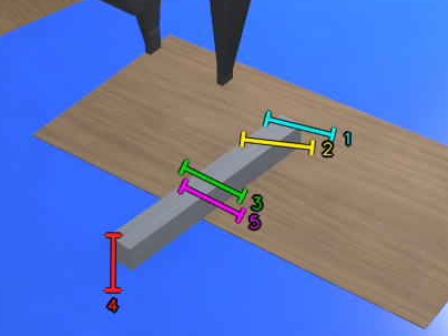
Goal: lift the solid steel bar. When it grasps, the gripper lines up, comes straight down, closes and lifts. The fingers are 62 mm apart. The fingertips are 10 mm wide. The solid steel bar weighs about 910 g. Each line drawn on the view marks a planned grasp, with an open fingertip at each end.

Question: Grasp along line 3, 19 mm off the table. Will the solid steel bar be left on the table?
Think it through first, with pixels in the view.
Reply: Open fingertips: (183, 167) and (242, 196)
Way in: clear.
The fingers overlap it by 5 mm from their tips.
Width at the pads: 24 mm
Once gripped, the pads press on it about 5° from head-on.
Weight: about 910 g
Center of mass: (210, 188), 1 mm horizontally from the middle of where it's gripped
The pads can hold that.
Answer: No
